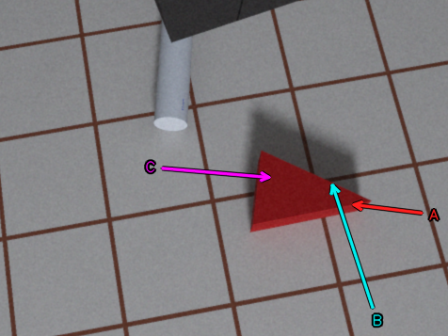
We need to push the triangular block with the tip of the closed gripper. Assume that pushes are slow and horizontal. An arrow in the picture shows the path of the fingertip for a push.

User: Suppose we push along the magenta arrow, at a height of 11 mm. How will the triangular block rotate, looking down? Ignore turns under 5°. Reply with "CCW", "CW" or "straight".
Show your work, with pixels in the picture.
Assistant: The push goes from (162, 168) to (268, 177).
In the picture, it goes mostly right.
The center of mass is at (292, 196).
The push's line passes above the center of mass.
Pushing right, above the center of mass, turns it clockwise.
Answer: CW
